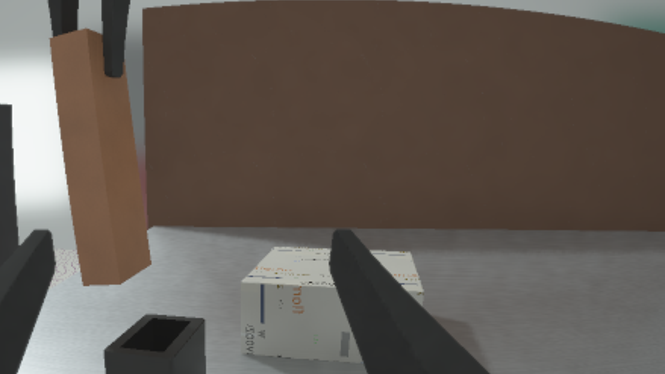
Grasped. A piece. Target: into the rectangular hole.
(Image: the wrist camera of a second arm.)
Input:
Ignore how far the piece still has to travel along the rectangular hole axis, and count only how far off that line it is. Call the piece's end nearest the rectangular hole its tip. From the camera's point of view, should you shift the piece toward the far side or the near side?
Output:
The near side
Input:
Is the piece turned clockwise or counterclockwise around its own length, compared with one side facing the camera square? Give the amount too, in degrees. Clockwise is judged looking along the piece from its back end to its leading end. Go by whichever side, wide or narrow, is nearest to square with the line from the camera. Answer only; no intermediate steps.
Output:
26.7° clockwise
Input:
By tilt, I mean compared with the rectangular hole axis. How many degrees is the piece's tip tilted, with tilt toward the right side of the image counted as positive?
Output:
5.7°
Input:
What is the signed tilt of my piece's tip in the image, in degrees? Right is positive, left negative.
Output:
5.7°
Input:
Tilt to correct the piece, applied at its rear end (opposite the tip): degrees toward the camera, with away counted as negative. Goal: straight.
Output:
2.1°
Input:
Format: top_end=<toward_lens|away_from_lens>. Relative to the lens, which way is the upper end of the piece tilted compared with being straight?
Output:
top_end=away_from_lens
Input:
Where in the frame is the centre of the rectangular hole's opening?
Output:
(157, 333)
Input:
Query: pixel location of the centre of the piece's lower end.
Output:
(119, 274)
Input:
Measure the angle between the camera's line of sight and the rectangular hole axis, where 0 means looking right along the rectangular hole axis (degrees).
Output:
69.0
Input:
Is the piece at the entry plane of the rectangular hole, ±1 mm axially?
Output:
No
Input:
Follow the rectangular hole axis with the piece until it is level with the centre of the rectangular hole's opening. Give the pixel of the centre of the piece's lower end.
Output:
(121, 317)
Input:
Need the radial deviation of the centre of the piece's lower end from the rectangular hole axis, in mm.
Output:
31
